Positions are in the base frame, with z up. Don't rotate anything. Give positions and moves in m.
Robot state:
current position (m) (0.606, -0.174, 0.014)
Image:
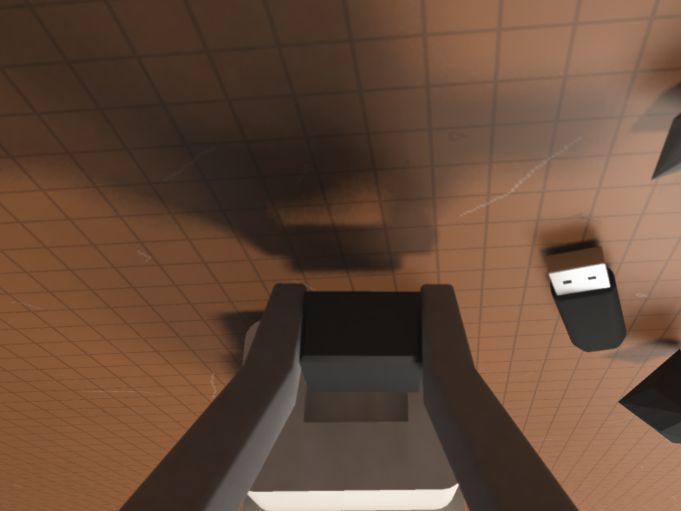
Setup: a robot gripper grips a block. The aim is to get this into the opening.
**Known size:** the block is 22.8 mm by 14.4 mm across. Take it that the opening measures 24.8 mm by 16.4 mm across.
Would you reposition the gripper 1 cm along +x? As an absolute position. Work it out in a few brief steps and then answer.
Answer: Now at (0.606, -0.174, 0.014)
Move by (0.010, 0.000, 0.000)
x: 0.606 + 0.010 = 0.616
y: -0.174 + 0.000 = -0.174
z: 0.014 + 0.000 = 0.014
=> (0.616, -0.174, 0.014)
